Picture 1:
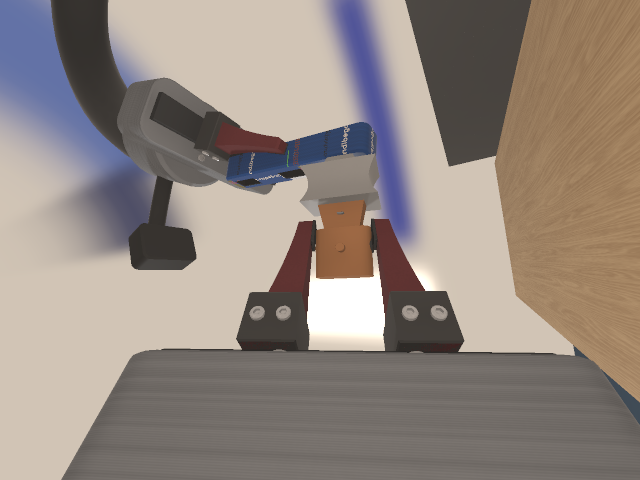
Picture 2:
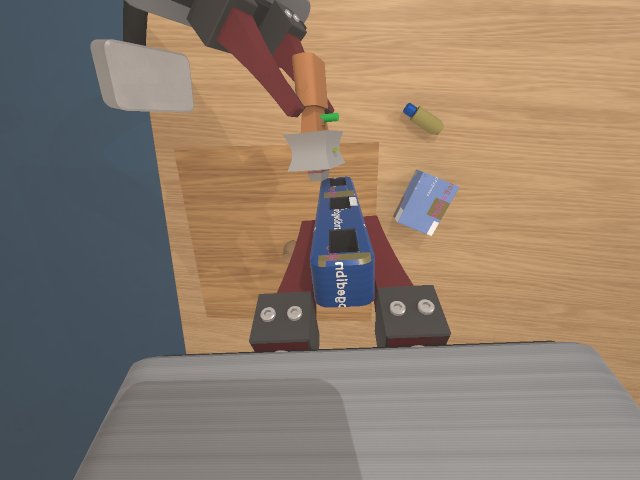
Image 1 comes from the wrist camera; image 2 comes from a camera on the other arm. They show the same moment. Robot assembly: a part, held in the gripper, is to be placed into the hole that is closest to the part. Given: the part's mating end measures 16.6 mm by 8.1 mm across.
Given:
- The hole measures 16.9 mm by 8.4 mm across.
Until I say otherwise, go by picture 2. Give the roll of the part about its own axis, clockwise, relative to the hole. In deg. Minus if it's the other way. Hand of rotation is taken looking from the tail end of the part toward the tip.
+15
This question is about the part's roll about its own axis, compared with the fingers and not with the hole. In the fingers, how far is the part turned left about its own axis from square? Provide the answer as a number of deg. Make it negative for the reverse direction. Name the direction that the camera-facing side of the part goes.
-11
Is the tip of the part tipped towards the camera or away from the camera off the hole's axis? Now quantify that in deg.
6 degrees towards
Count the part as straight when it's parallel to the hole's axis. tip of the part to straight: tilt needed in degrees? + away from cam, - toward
+6°
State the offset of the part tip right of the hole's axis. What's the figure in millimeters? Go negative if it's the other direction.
-10.6
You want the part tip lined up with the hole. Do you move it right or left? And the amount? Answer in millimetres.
10.6 mm right
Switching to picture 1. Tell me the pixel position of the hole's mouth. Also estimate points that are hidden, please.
[350, 163]
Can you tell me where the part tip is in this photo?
[340, 158]
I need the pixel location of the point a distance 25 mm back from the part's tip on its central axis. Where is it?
[342, 204]
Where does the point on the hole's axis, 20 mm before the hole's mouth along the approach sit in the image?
[347, 197]
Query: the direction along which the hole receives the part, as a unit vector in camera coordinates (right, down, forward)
[0.08, -0.98, 0.18]
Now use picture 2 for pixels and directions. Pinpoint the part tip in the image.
[319, 179]
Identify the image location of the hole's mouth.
[337, 181]
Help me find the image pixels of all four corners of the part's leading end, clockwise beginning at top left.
[311, 181], [318, 178], [327, 177], [321, 181]
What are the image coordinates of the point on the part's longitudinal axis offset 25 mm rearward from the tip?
[315, 134]
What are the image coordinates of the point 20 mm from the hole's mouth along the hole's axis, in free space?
[335, 146]
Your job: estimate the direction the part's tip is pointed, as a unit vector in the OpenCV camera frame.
[0.09, 0.94, 0.33]
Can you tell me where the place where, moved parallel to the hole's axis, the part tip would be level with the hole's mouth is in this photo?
[320, 183]
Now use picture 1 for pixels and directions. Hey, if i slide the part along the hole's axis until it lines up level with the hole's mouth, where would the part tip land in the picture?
[341, 154]
